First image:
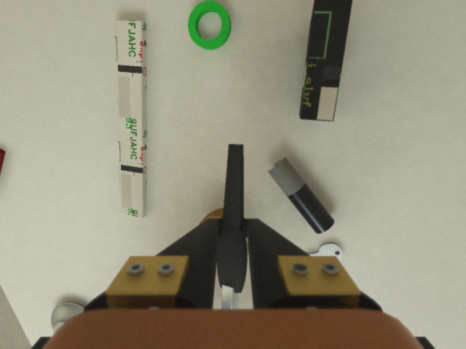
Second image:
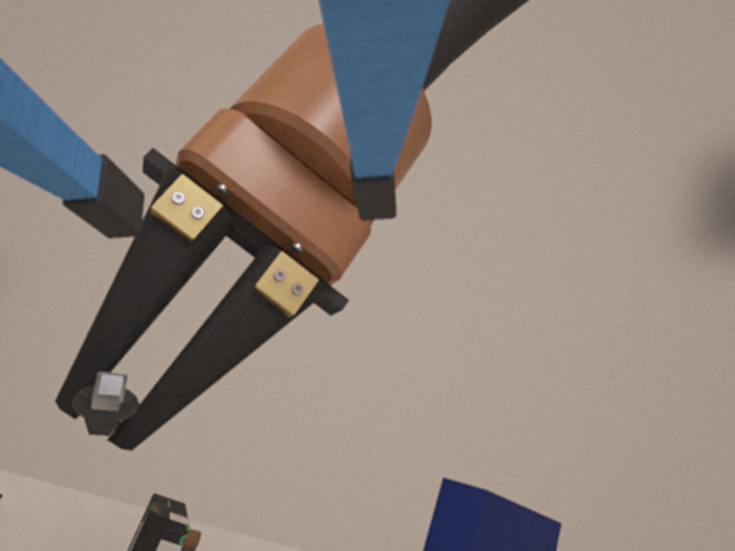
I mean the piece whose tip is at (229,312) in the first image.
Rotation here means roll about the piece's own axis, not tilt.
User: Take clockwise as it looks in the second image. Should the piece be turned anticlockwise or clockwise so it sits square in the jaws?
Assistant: clockwise
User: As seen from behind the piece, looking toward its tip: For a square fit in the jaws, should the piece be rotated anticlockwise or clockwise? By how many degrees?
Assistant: anticlockwise, 28°
